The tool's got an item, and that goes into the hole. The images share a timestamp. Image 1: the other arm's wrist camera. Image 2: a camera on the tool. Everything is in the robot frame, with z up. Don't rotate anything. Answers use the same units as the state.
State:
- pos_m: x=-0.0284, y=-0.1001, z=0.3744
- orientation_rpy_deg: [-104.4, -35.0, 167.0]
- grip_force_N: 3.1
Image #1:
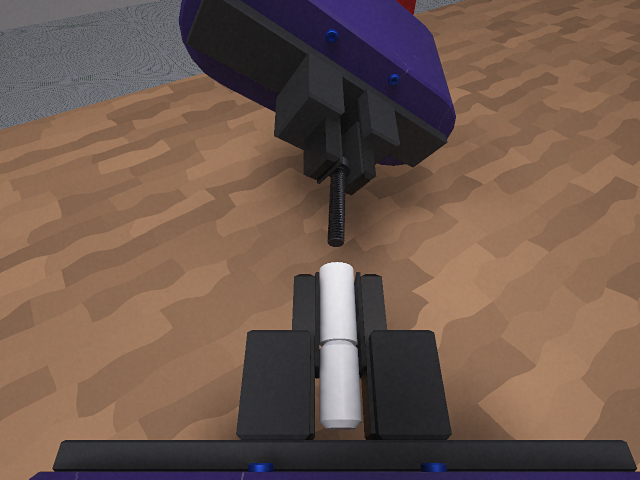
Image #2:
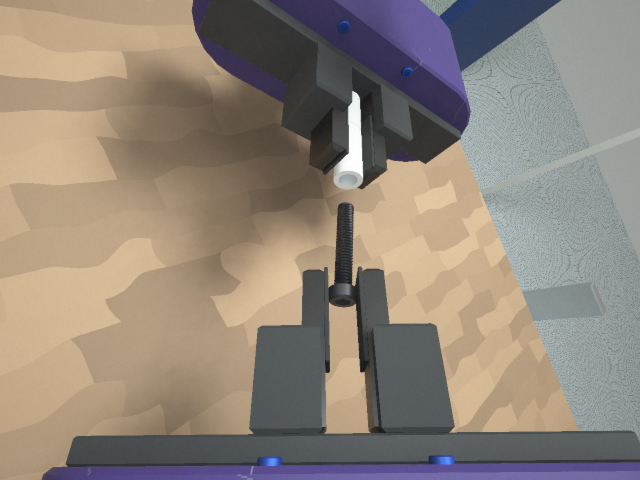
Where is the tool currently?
x=-0.0284, y=-0.1001, z=0.3744
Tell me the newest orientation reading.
[-104.4, -35.0, 167.0]
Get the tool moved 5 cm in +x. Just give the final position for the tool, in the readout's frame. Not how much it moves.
x=0.0216, y=-0.1001, z=0.3744
